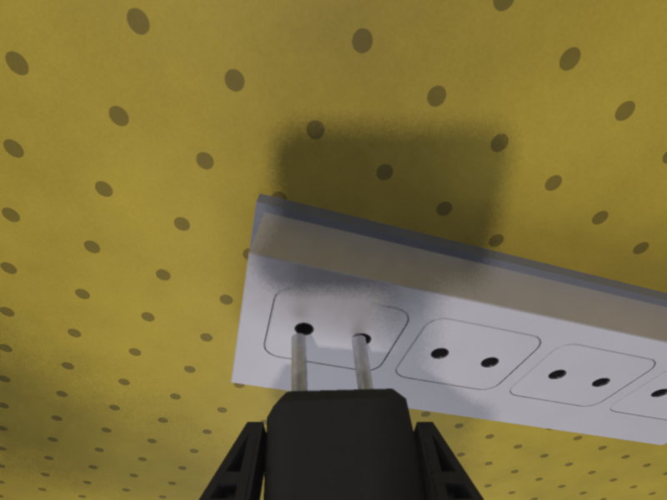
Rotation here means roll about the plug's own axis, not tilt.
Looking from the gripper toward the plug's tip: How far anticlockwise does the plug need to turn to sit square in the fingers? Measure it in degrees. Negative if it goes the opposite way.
+16.0

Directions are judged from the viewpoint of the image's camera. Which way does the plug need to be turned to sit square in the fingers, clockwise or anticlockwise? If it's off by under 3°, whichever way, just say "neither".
anticlockwise

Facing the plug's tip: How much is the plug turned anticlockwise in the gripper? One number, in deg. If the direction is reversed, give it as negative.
+16.0

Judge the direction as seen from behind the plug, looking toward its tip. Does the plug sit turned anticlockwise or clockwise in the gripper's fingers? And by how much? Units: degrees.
16.0° clockwise
